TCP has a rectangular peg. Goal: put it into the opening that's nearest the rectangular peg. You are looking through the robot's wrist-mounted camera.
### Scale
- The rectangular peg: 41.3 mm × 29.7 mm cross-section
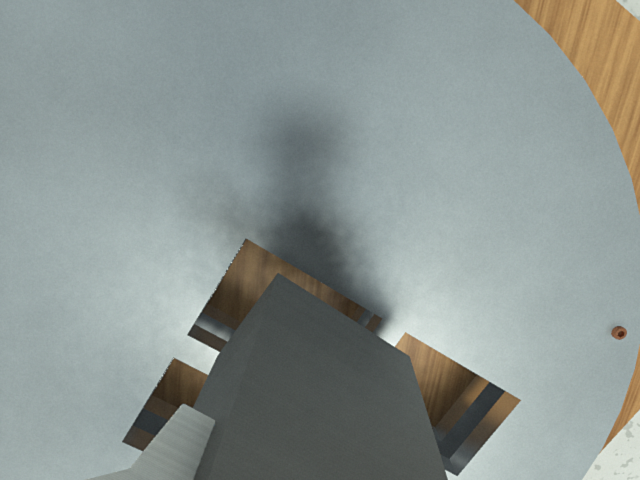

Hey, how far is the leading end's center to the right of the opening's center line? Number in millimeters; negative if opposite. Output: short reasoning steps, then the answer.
Leading end at (313, 353), opening at (285, 326)
Gap along the axis ≈ 7.2 mm
Pushed straight in, it lands at (312, 339)
Its miss has a component of 28.0 px to the right
Scale that way ≈ 3.53 px/mm
Offset = 28.0 / 3.53 = 7.9 mm
Answer: 7.9
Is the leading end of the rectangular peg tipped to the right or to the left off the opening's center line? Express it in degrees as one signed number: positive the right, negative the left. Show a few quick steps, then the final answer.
Leading end at (313, 353)
30 mm back along its center line: (305, 450)
If it were straight, that would be at (315, 437)
The difference has a component of 9.2 px to the left
At about 5.26 px/mm, that's 9.2 / 5.26 = 1.7 mm
Its tail end leans asin(1.7 / 30) = 3° that way, so its leading end points to the right
Answer: 3
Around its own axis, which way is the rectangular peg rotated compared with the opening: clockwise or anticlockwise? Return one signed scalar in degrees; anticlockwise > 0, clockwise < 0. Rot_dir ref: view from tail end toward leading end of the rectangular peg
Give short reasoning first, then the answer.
Across its leading end, its midline runs from (251, 315) to (371, 388)
Matched to the opening, that would run from (249, 318) to (373, 386)
So it's rolled about 2° clockwise
Answer: -2
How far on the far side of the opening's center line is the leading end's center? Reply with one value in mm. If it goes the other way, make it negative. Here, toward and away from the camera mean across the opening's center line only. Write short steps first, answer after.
Leading end at (313, 353), opening at (285, 326)
Gap along the axis ≈ 7.2 mm
Pushed straight in, it lands at (312, 339)
Its miss has a component of 12.4 px further from the camera
Scale that way ≈ 3.22 px/mm
Offset = 12.4 / 3.22 = 3.9 mm
Answer: 3.9
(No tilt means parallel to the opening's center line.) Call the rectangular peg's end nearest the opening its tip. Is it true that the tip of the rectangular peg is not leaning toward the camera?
No
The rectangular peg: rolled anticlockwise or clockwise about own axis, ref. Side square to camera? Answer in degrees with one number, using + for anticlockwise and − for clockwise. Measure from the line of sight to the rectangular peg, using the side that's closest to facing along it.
-31
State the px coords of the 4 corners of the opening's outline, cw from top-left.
(245, 238), (382, 318), (320, 405), (186, 335)
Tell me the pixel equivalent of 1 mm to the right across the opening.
3.6
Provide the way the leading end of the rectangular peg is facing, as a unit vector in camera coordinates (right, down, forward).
[0.01, -0.33, 0.94]
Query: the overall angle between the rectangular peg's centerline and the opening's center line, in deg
7
